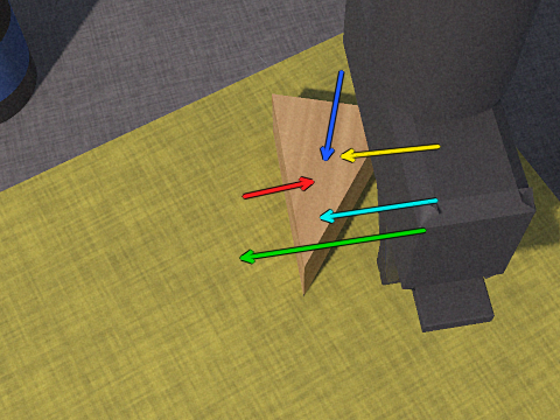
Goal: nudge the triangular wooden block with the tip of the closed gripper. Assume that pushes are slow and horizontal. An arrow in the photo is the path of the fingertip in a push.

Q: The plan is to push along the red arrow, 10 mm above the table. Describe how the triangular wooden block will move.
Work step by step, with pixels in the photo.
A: The push goes from [244, 196] to [311, 181].
In the photo, it goes mostly right.
The center of mass is at [322, 172]. Projected to the push's height, it's at [322, 178].
The push's line passes through the center of mass.
Pushing right, through the center of mass, slides it with almost no turn.
Answer: It slides along with almost no turn.
